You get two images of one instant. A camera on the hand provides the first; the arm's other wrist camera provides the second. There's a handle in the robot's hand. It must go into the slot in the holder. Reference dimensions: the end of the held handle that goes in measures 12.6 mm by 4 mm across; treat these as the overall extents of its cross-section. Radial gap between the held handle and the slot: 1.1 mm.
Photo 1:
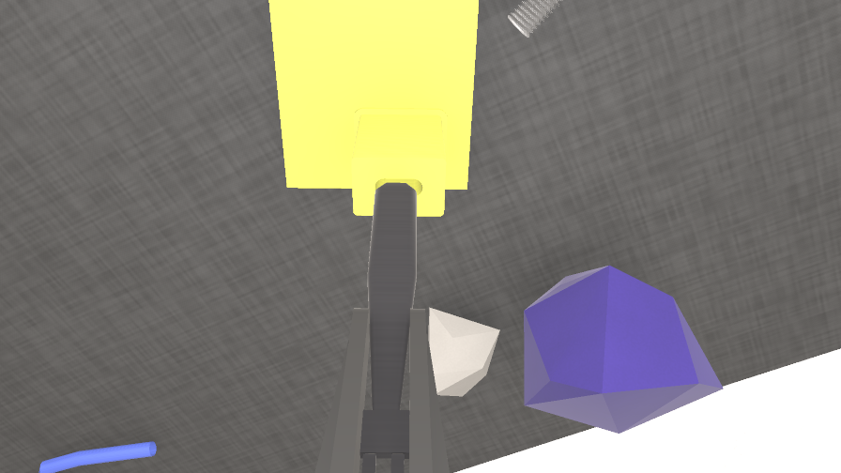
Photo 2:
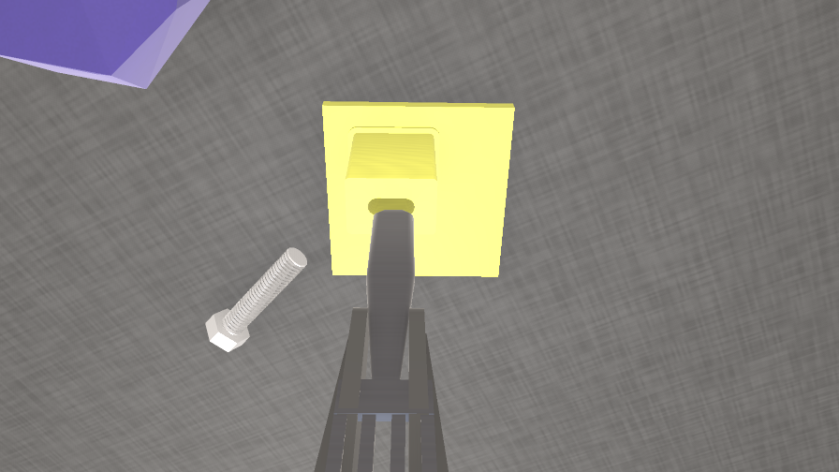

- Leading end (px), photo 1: x=396, y=185
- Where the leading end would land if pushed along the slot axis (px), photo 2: x=393, y=210
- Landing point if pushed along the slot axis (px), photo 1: x=396, y=183
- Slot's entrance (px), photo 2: x=391, y=207
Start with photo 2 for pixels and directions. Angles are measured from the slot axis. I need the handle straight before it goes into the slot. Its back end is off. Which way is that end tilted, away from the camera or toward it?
Toward the camera.
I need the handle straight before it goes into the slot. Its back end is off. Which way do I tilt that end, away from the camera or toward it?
Away from the camera.
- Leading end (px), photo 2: x=393, y=213
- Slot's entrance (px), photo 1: x=398, y=187
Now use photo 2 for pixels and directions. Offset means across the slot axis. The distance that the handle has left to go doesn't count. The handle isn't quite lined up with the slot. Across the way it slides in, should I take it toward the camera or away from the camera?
toward
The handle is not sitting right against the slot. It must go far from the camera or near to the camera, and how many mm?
Near to the camera, by 1.3 mm.
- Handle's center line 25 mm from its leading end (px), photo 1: x=393, y=235
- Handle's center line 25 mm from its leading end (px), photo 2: x=391, y=248
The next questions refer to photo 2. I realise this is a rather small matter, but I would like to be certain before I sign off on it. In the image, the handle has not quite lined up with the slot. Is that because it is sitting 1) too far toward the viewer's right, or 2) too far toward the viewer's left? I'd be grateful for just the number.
1
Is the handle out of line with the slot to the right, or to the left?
right
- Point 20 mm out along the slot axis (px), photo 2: x=389, y=240
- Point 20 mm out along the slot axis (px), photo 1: x=397, y=219
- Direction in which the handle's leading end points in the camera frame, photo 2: [-0.01, -0.43, 0.90]
